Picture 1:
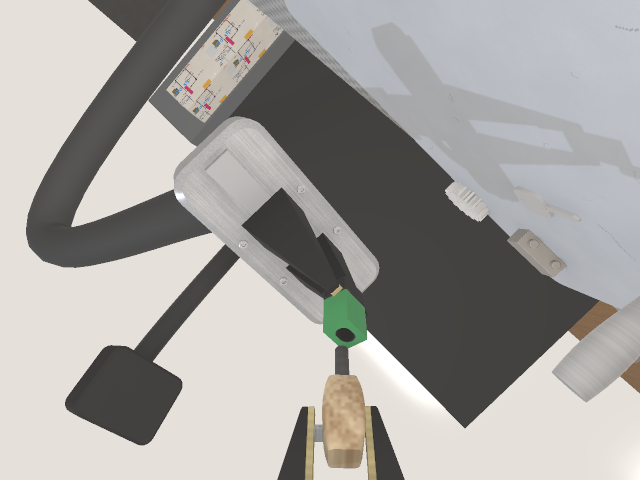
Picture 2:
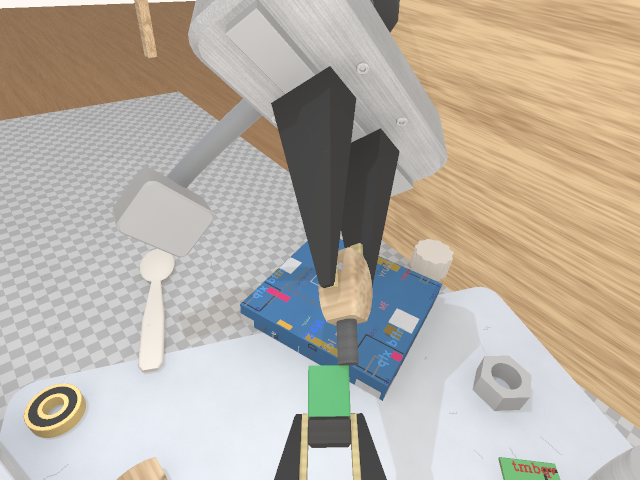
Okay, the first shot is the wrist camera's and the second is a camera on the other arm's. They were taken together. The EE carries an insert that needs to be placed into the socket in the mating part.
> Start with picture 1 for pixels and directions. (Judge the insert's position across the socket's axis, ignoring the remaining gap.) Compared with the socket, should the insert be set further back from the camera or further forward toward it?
Further forward
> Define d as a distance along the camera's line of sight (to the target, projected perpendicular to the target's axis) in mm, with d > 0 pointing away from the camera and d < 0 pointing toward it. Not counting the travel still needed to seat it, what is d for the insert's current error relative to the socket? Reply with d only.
8.9
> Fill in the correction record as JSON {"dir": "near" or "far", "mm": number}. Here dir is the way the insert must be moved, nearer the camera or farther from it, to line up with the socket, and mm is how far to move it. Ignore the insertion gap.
{"dir": "near", "mm": 8.9}
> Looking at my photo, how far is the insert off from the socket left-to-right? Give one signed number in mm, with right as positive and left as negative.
-1.6 mm
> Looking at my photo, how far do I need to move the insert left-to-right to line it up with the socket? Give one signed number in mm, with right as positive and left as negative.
+1.6 mm
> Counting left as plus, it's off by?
1.6 mm
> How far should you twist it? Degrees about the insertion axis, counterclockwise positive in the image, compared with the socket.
+37
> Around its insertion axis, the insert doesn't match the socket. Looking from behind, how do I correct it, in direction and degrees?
Counter-clockwise by 37°
